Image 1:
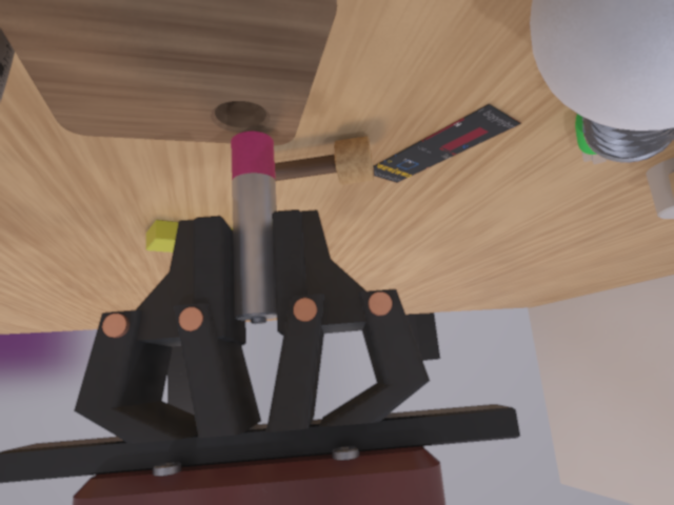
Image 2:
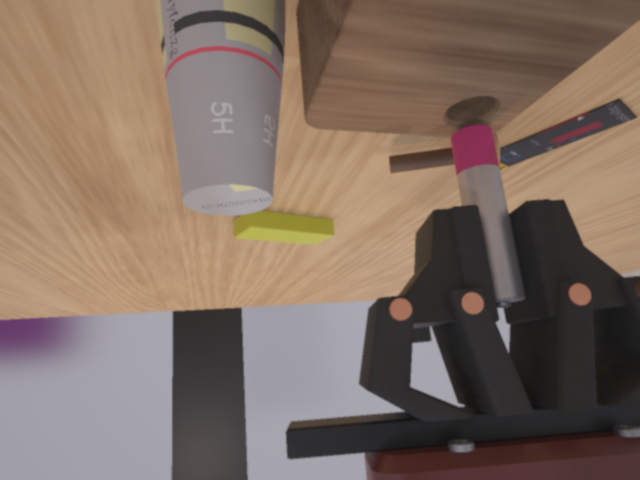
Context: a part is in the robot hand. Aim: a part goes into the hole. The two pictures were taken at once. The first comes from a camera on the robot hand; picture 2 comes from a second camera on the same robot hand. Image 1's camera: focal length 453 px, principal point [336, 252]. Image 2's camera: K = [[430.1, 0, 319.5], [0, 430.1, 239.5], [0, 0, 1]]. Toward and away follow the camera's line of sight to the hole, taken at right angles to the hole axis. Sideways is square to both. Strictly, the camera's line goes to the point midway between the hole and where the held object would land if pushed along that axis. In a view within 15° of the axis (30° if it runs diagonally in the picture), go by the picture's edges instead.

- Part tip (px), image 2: [470, 133]
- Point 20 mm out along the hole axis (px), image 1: [243, 196]
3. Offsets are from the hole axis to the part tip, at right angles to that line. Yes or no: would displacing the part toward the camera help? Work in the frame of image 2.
Yes
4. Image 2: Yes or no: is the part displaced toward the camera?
No
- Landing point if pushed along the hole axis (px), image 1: [251, 130]
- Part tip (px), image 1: [252, 140]
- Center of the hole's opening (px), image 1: [240, 117]
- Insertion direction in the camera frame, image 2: [-0.08, -0.96, 0.25]
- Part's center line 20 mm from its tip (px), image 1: [255, 216]
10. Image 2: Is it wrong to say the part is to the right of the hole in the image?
Yes
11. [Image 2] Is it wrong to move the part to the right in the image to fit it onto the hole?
No
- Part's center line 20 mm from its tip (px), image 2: [484, 206]
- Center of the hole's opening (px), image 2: [471, 111]
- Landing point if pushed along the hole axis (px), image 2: [468, 123]
